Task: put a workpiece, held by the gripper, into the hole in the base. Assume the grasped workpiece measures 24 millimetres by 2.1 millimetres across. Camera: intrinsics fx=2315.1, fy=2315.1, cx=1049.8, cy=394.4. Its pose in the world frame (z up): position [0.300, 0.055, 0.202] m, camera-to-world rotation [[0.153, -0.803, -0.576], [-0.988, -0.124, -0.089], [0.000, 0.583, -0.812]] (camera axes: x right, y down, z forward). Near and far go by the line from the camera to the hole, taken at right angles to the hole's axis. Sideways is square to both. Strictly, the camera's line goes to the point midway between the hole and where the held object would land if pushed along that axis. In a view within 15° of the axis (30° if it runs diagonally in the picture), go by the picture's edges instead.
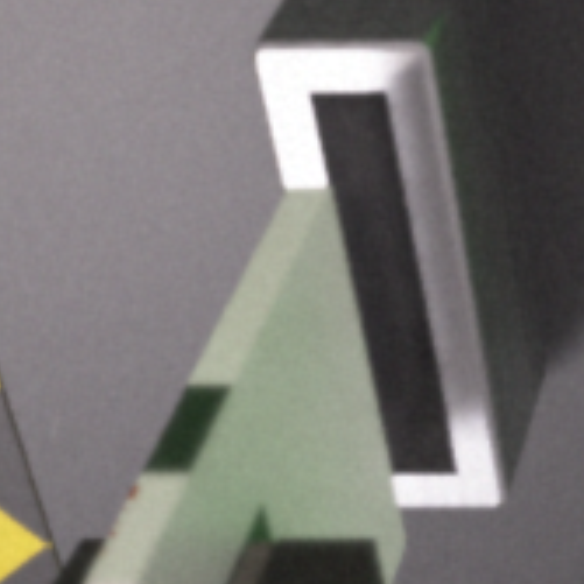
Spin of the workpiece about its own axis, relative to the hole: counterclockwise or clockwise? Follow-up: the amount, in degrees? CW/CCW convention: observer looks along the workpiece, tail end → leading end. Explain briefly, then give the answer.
Across its leading end, its midline runs from (333, 371) to (371, 371)
Matched to the hole, that would run from (333, 371) to (371, 371)
So it's rolled about 0°
Answer: 0°

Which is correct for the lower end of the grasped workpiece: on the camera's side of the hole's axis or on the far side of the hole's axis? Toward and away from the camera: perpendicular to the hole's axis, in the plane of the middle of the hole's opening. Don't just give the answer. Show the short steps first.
Leading end at (352, 371), hole at (386, 293)
Gap along the axis ≈ 6.5 mm
Pushed straight in, it lands at (380, 305)
Its miss has a component of 13.4 px away from the camera
Scale that way ≈ 14.11 px/mm
Offset = 13.4 / 14.11 = 0.9 mm
Answer: Far side

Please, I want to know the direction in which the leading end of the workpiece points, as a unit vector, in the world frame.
[0.01, 0.00, -1.00]

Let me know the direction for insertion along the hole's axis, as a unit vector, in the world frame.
[0.00, 0.00, -1.00]

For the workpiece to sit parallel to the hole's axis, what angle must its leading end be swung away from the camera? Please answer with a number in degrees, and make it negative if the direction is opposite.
0

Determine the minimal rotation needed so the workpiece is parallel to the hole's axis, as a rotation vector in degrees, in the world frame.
[0, 0, 0]

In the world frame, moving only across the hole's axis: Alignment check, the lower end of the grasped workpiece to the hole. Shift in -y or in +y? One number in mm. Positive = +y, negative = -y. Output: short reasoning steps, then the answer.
Move right ≈ 0.1 mm, along [-0.32, -0.95, 0.00]
Move away from the camera ≈ -0.9 mm, along [-0.95, 0.32, 0.00]
y: 0.1 × -0.95 + -0.9 × 0.32 = -0.4 mm
Answer: -0.4

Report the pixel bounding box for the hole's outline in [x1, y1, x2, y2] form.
[305, 89, 459, 476]

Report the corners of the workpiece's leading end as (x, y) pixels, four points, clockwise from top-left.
(290, 182), (331, 182), (407, 540), (371, 540)

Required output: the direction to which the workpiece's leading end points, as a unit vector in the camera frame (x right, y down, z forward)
[0.00, -0.59, 0.81]

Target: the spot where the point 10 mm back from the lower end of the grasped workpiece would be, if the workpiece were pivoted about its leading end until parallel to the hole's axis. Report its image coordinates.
(304, 483)
